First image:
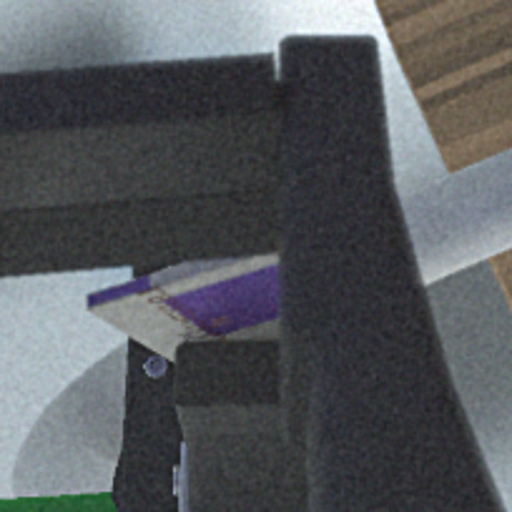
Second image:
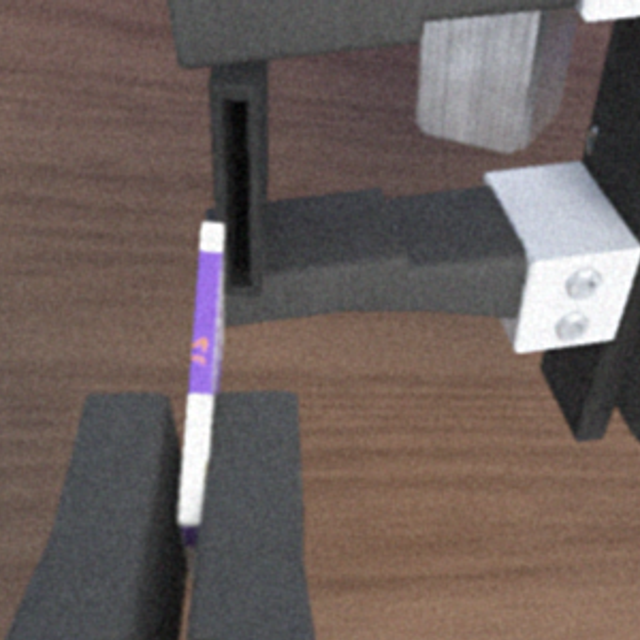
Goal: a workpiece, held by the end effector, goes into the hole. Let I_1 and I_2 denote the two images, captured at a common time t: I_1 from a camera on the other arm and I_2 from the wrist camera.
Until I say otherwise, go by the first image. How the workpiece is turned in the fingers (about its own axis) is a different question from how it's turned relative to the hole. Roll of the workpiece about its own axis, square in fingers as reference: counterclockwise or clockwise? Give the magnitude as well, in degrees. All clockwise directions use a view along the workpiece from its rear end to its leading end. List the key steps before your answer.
Across its leading end, its midline runs from (85, 302) to (271, 242)
Square in the fingers, that would run from (85, 289) to (273, 255)
So it's rolled about 8° clockwise
Answer: 8° clockwise
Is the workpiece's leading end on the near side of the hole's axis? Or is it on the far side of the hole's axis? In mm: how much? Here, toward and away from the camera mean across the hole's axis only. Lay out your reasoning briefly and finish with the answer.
The first image: leading end at (176, 272), hole at (138, 241)
The second image: leading end at (213, 288), hole at (237, 203)
Let g be the gap along the axis, d the offset away from the first image's camera, and s the offset to the right in the first image
s ≈ 3.3 mm
In the first image it looks 4.6 mm out along the axis: 0.45 g - 0.89 d + 0.03 s = 4.6
In the second image it looks -1.7 mm across the axis (right is positive): -1.0 d - 0.04 s = -1.7
Solving: g = 13.1 mm, d = 1.6 mm
Answer: 1.6 mm to the far side
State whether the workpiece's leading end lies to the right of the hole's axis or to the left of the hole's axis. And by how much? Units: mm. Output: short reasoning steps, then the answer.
Leading end at (176, 272), hole at (138, 241)
Gap along the axis ≈ 13.2 mm
Pushed straight in, it lands at (166, 221)
Its miss has a component of 32.0 px right
Scale that way ≈ 9.79 px/mm
Offset = 32.0 / 9.79 = 3.3 mm
Answer: 3.3 mm right
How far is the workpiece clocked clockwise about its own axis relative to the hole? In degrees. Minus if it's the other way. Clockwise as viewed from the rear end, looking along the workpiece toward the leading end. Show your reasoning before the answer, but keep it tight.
Across its leading end, its midline runs from (85, 302) to (271, 242)
Matched to the hole, that would run from (85, 295) to (272, 248)
So it's rolled about 4° clockwise
Answer: 4
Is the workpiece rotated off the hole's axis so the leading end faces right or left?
left
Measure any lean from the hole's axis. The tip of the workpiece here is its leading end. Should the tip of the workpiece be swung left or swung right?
It should be swung right.
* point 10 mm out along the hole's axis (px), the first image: (148, 280)
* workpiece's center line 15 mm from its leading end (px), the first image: (226, 312)
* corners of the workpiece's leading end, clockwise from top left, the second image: (202, 221), (223, 223), (222, 339), (206, 338)
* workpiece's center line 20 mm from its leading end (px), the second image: (202, 448)
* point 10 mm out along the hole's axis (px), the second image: (232, 250)
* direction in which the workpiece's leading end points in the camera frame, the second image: [0.02, -0.96, 0.29]
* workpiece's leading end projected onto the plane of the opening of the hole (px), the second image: (222, 224)
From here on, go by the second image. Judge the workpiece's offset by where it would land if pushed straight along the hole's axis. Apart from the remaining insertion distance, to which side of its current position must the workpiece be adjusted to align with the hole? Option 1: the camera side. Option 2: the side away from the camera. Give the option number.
1
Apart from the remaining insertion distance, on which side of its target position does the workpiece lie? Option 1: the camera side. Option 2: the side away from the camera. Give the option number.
2
